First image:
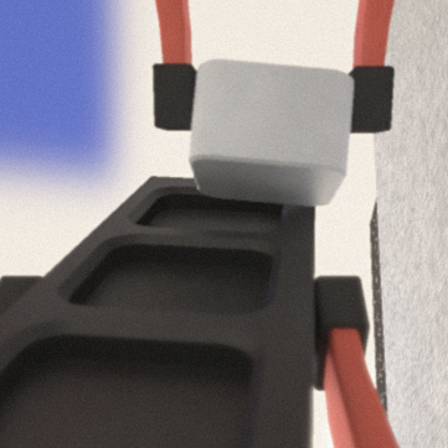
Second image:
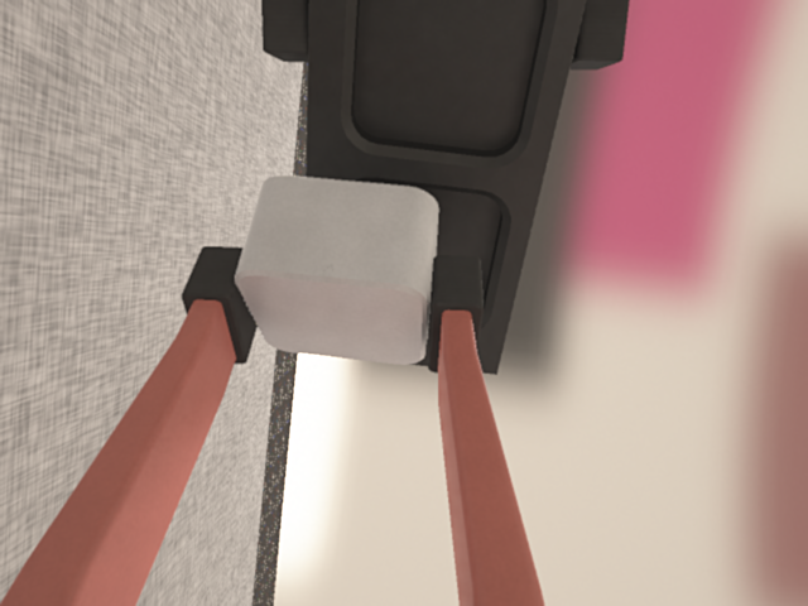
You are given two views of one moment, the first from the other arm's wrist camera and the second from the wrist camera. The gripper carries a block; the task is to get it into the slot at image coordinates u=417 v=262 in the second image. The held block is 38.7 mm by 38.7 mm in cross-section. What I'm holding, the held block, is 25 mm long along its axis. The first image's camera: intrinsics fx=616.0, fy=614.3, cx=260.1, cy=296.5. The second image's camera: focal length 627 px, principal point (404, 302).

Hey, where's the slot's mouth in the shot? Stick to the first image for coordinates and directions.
(213, 206)
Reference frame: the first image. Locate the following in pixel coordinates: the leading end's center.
(266, 185)
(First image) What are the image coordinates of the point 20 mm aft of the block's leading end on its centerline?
(272, 112)
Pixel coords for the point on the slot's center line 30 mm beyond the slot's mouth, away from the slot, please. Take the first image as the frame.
(213, 98)
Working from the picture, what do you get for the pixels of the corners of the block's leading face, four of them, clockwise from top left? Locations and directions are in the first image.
(189, 157), (346, 171), (327, 207), (201, 196)
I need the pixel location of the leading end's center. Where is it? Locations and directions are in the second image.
(354, 231)
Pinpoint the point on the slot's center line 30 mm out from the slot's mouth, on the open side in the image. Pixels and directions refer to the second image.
(412, 329)
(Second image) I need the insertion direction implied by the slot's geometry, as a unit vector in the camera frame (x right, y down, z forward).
[0.06, -0.54, 0.84]
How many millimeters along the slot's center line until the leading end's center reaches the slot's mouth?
9.9 mm
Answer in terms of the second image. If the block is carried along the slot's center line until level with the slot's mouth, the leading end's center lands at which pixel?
(359, 213)
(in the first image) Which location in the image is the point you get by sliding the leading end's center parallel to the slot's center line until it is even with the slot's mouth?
(264, 221)
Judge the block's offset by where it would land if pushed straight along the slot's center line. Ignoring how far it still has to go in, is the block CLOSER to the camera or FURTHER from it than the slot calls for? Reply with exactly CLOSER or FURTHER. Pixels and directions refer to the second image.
CLOSER
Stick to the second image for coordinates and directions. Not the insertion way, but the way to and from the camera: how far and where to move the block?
10.7 mm farther from the camera
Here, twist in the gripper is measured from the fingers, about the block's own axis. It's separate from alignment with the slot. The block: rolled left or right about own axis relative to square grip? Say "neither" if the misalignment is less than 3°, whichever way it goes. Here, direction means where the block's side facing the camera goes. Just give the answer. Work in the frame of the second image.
neither
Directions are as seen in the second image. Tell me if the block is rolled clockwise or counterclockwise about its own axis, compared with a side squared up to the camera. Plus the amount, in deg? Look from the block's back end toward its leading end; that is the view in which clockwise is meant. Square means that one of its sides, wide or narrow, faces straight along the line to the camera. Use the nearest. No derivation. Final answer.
Counterclockwise, 11°
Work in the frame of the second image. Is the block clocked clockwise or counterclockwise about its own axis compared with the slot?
Counterclockwise
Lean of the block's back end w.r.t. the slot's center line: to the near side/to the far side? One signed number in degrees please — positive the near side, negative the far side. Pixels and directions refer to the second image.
-30
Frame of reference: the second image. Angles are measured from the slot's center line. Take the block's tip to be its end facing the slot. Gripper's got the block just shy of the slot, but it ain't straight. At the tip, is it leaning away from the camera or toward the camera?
Toward
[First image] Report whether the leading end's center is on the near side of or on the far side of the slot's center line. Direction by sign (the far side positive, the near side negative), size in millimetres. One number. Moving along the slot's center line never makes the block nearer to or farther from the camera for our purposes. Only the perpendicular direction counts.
-13.4
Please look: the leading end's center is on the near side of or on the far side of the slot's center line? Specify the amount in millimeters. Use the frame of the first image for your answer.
Near side, 13.4 mm
